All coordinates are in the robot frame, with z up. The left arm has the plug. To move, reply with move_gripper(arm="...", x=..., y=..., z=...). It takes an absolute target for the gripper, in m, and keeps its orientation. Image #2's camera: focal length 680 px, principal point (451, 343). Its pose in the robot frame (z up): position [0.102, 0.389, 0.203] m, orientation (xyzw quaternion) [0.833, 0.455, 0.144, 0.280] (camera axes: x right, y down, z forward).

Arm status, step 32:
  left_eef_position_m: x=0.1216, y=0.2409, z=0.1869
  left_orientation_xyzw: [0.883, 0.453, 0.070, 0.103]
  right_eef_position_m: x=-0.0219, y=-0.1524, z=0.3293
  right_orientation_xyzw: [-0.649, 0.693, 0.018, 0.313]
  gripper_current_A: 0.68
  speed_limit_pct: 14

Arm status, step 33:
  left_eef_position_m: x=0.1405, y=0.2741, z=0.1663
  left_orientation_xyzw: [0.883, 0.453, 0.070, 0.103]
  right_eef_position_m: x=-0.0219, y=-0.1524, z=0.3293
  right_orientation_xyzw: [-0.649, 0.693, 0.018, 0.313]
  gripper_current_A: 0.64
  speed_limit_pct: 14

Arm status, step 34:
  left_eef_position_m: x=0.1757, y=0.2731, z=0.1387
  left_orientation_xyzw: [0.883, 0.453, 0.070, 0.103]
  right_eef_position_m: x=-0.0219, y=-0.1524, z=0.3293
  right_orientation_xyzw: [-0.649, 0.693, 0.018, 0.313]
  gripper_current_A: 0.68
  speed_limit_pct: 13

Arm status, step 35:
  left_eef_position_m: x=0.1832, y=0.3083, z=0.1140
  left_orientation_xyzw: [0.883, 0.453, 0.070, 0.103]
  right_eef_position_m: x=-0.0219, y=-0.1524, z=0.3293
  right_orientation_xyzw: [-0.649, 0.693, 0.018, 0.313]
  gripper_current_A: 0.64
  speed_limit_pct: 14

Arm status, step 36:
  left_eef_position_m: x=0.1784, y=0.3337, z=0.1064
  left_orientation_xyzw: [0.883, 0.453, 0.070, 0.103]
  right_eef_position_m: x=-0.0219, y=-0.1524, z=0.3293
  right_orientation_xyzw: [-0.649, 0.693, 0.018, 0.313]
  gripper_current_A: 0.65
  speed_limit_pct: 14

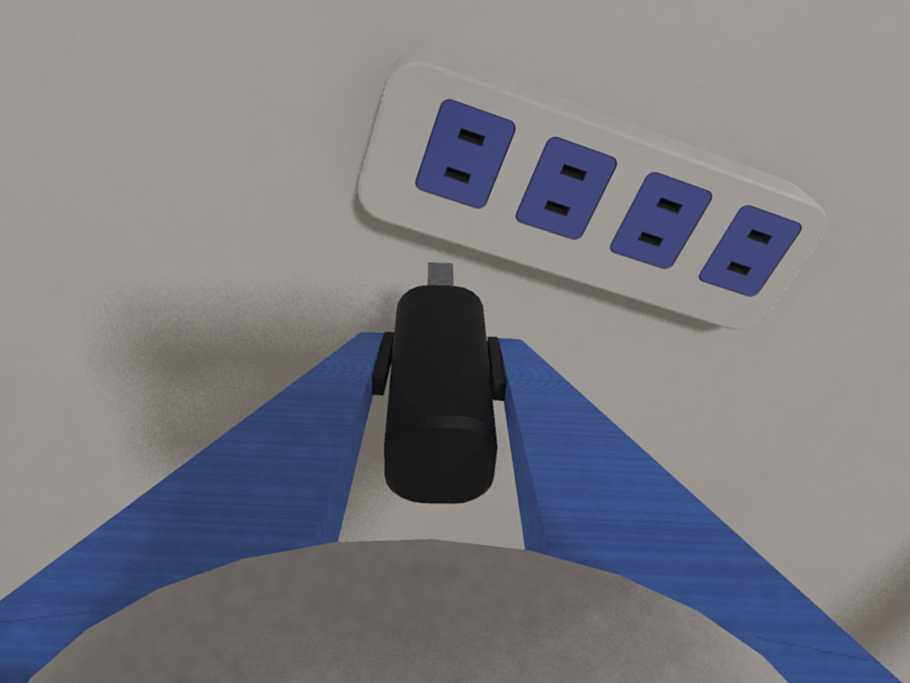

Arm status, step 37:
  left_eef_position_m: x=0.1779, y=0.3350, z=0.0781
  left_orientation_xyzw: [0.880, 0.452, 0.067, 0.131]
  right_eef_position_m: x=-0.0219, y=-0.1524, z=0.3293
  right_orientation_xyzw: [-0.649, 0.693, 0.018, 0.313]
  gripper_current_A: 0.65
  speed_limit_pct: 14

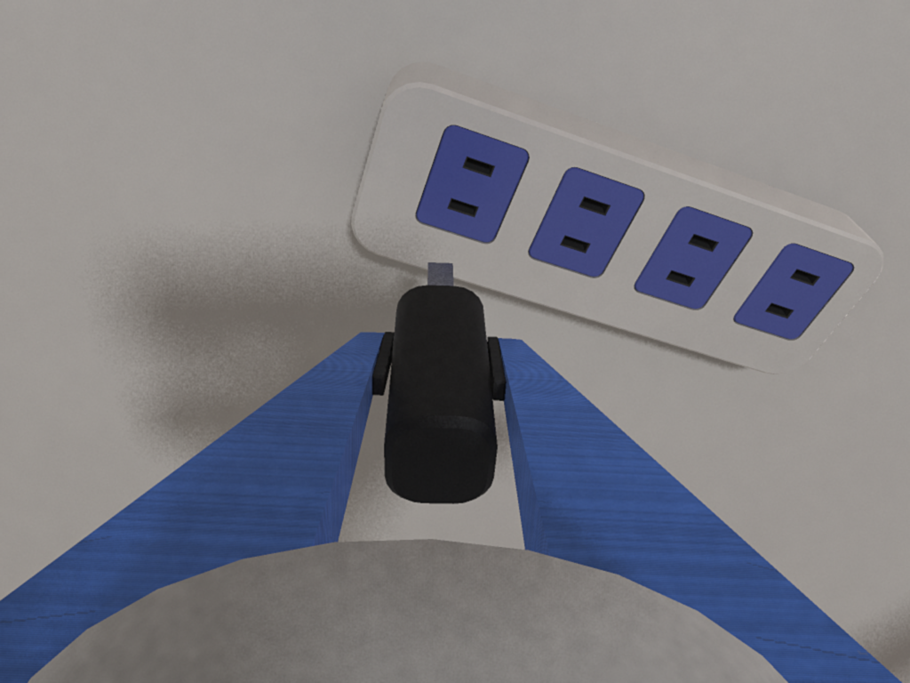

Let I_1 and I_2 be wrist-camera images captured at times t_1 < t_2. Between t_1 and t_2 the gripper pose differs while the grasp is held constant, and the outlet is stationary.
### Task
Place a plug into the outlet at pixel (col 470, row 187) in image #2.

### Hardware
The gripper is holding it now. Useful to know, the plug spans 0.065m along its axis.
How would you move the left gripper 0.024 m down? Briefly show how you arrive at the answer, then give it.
Now at x=0.1779, y=0.3350, z=0.0781
Move by x=0.0000, y=0.0000, z=-0.0240
x: 0.1779 + 0.0000 = 0.1779
y: 0.3350 + 0.0000 = 0.3350
z: 0.0781 - 0.0240 = 0.0541
Final answer: move_gripper(arm="left", x=0.1779, y=0.3350, z=0.0541)
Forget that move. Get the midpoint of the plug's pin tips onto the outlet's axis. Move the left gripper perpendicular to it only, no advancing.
move_gripper(arm="left", x=0.1687, y=0.3506, z=0.0781)
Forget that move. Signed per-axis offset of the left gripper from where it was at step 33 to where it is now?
x=0.0374, y=0.0609, z=-0.0882
